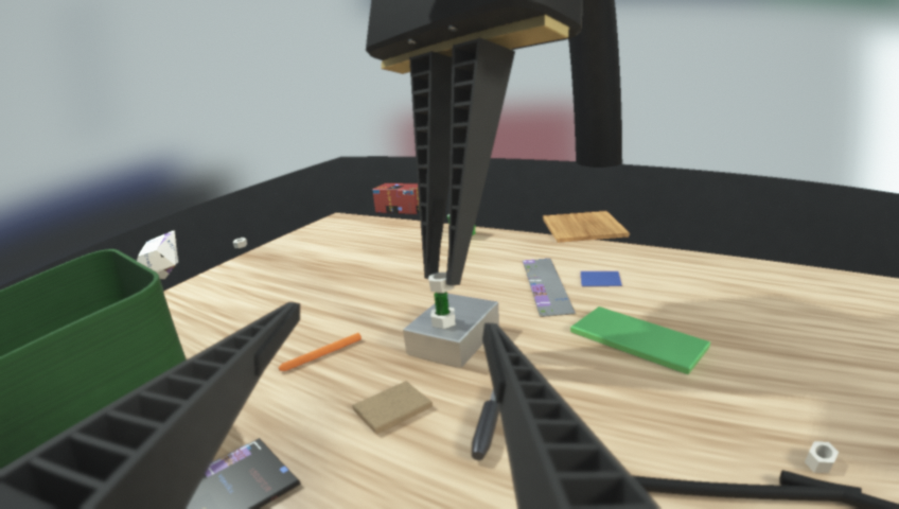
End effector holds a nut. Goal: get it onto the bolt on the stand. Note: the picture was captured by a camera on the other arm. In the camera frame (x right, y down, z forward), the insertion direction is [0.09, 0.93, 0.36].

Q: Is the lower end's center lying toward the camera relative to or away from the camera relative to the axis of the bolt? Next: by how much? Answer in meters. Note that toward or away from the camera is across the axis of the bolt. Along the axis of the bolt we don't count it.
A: toward, 0.0025 m
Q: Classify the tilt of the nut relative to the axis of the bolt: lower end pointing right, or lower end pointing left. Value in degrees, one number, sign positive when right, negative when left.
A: 3
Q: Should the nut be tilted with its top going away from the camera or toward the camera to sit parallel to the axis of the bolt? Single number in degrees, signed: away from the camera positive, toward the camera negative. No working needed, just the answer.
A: -4
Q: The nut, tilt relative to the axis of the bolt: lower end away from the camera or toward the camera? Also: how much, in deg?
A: toward, 4°
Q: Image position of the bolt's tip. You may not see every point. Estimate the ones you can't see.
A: x=440, y=293
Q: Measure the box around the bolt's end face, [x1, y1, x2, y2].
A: [433, 290, 447, 296]
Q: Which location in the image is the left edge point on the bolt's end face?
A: x=433, y=294
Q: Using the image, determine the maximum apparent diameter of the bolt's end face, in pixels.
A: 14 px
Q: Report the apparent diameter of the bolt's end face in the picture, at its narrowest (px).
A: 6 px
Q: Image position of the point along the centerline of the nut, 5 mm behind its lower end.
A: x=441, y=279
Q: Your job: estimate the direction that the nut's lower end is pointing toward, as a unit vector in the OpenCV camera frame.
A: [0.15, 0.94, 0.29]
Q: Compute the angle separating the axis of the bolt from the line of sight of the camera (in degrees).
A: 64°
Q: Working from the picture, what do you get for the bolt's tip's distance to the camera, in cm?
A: 27.2 cm
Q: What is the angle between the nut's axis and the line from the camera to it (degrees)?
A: 69°
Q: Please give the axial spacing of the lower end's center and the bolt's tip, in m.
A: 0.0042 m
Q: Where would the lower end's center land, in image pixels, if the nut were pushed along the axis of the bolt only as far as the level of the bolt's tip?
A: x=443, y=294
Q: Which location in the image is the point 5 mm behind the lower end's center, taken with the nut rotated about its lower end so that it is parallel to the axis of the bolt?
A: x=441, y=279
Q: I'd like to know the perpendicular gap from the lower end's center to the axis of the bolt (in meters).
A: 0.0028 m
